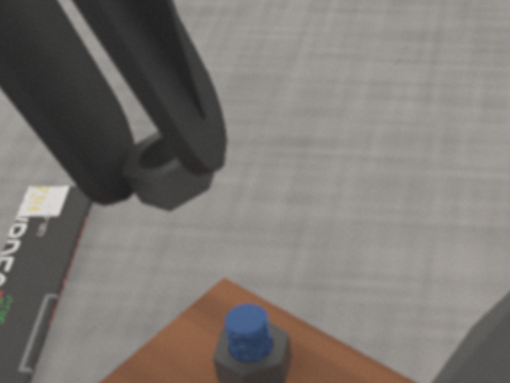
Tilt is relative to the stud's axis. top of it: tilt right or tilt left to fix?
right
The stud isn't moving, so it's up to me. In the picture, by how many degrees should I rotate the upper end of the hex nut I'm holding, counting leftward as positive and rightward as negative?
-17°
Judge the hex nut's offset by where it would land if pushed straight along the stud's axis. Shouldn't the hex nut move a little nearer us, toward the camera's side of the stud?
Yes
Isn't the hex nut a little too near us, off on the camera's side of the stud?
No
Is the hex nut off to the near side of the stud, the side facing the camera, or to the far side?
far
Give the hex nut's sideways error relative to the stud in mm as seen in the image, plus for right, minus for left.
-6 mm
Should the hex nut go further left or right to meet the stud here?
right
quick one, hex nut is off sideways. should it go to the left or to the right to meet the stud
to the right
